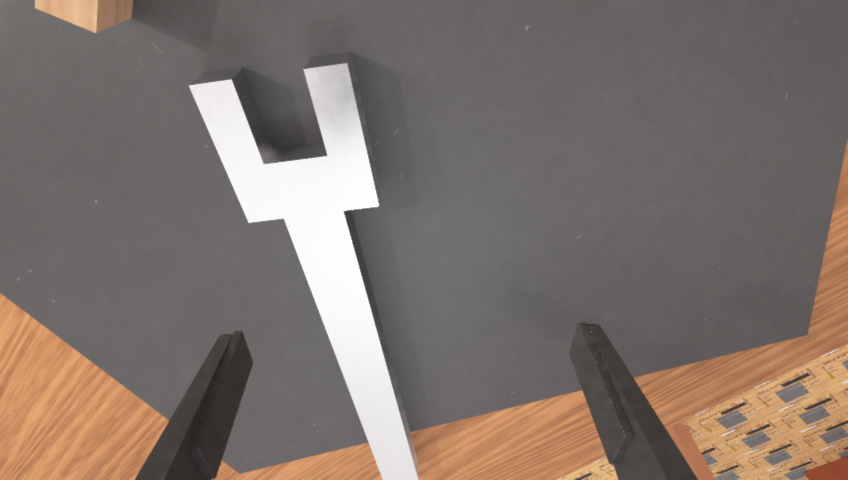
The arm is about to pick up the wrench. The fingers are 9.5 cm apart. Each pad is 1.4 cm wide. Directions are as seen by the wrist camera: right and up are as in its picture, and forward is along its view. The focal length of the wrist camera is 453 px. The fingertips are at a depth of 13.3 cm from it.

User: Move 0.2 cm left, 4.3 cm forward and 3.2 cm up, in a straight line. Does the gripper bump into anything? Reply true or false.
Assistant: false

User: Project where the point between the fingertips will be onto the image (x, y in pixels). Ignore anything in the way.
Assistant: (410, 234)

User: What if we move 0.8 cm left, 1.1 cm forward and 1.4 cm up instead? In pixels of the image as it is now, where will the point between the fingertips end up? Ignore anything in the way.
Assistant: (387, 291)

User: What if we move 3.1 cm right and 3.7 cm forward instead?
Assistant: (497, 319)

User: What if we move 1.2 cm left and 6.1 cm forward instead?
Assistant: (387, 309)

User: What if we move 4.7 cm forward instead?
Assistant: (415, 315)

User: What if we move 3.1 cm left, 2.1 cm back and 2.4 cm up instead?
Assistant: (284, 262)

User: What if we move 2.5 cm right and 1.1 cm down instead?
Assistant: (498, 380)

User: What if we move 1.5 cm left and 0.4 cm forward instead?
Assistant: (362, 338)
